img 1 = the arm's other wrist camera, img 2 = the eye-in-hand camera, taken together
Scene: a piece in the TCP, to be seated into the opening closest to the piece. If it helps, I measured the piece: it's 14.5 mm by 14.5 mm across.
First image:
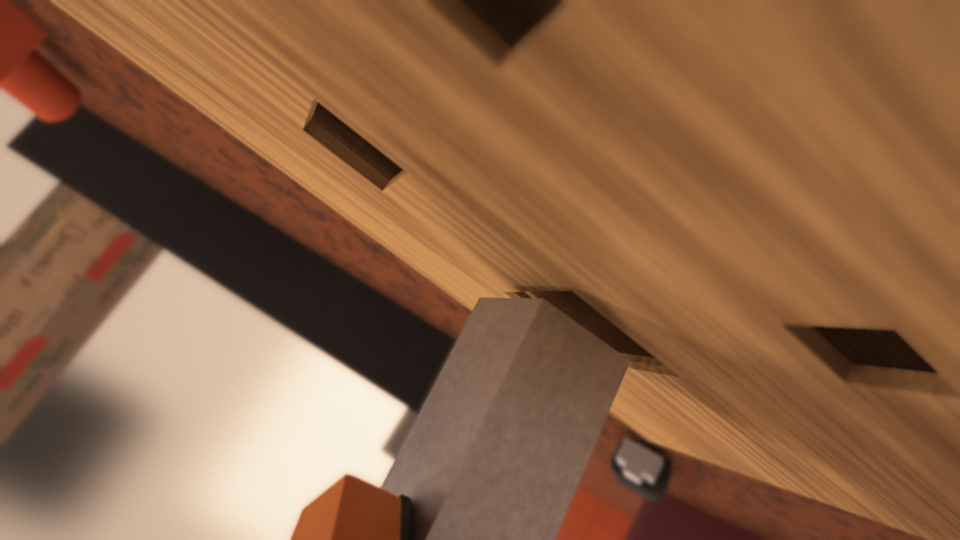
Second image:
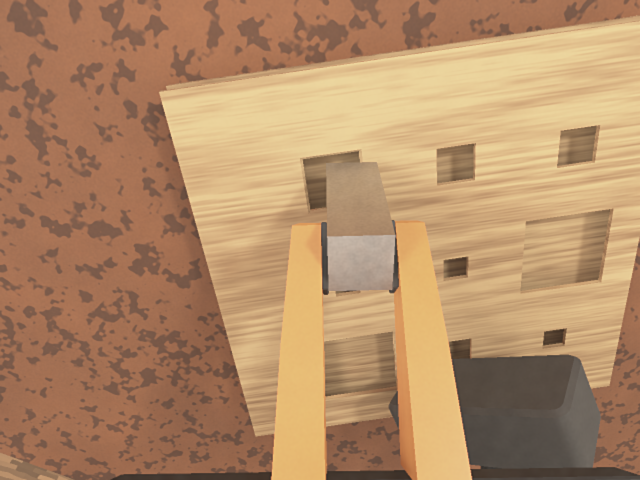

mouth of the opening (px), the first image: [584, 331]
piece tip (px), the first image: [551, 327]
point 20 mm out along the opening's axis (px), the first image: [504, 470]
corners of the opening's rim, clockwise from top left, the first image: [509, 295], [572, 294], [671, 373], [594, 359]
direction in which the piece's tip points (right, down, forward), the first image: [0.45, -0.85, 0.28]
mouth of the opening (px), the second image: [334, 182]
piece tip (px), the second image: [351, 185]
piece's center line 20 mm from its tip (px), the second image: [355, 218]
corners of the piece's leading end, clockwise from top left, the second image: [326, 163], [376, 161], [375, 207], [327, 208]
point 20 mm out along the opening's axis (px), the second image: [341, 210]
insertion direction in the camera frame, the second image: [-0.06, -0.47, 0.88]
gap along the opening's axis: 2.5 mm
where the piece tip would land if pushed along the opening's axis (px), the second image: [350, 182]
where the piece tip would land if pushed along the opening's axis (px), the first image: [561, 310]
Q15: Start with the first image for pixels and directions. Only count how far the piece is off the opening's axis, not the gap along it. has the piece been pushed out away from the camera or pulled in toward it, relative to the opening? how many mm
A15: pulled in toward the camera, 2.9 mm
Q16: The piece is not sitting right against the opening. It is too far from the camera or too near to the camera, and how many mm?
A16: Too near to the camera, by 2.9 mm.
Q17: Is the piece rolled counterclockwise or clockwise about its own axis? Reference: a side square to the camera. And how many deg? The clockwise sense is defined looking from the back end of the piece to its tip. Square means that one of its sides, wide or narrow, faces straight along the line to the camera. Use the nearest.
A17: 33.1° clockwise
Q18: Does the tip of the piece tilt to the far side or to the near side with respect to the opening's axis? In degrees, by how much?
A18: 0.5° to the far side
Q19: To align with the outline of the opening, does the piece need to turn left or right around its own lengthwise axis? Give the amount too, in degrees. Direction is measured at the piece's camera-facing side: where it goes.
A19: 5.6° left
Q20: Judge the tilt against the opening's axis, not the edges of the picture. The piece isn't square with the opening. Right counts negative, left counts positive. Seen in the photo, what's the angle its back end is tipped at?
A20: -5.0°
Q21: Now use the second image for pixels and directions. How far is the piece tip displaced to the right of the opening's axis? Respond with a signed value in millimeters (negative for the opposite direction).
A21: 4.6
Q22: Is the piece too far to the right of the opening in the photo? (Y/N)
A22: Y
